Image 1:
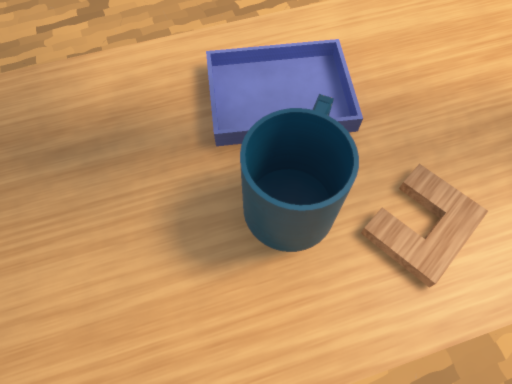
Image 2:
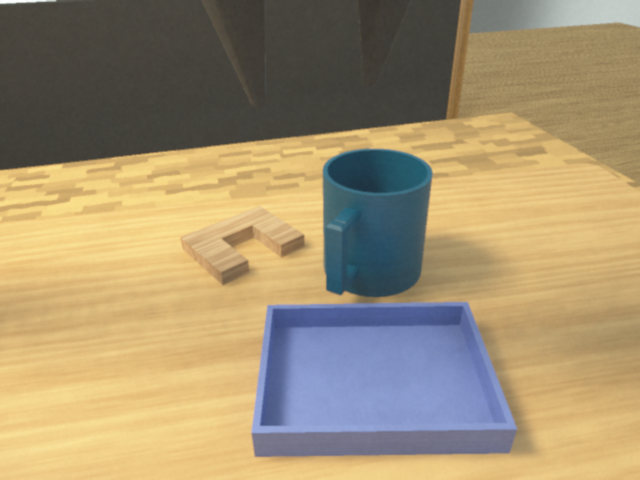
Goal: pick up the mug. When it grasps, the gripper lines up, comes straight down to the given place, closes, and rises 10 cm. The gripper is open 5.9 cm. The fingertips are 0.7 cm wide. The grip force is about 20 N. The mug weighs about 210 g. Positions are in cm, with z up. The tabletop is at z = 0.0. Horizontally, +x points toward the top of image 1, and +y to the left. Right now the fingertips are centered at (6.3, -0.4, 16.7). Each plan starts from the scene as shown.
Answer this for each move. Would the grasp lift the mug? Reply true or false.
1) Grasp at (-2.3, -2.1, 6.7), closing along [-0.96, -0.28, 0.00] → false
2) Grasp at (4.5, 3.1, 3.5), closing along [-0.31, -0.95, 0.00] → false
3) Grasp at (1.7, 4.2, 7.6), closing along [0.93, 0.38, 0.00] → true
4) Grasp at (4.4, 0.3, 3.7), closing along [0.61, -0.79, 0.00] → false
